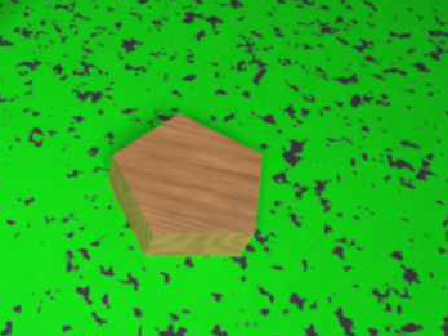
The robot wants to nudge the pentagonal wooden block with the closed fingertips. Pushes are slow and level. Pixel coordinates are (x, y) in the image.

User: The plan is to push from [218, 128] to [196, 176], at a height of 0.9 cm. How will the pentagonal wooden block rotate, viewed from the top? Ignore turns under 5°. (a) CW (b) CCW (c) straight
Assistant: c
